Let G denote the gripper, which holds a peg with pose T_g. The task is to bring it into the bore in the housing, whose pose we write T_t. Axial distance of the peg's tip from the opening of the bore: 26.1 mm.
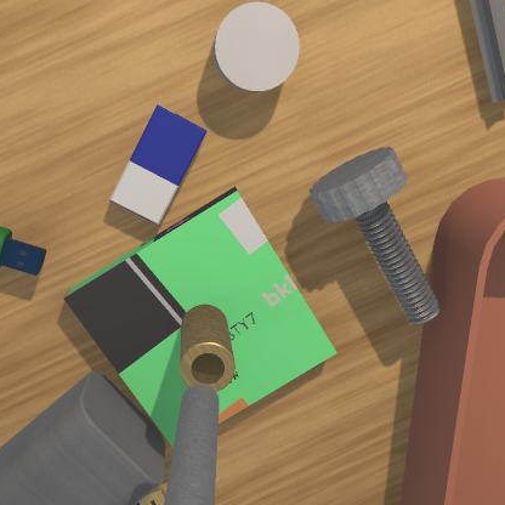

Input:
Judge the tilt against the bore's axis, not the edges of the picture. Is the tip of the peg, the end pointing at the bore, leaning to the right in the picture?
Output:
Yes

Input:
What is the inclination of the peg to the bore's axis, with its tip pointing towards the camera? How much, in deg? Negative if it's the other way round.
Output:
0

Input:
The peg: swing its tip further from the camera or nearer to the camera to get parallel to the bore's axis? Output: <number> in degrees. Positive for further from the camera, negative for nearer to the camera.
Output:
0

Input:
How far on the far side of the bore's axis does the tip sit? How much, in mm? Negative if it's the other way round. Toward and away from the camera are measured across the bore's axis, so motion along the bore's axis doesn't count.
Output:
-3.4

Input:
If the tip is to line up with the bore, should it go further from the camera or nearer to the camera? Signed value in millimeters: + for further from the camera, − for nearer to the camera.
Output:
3.4

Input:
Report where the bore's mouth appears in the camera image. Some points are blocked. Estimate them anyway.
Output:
[207, 368]

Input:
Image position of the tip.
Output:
[200, 400]

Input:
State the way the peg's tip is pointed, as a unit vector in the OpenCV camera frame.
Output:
[-0.02, -0.26, 0.97]

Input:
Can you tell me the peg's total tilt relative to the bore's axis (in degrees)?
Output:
4
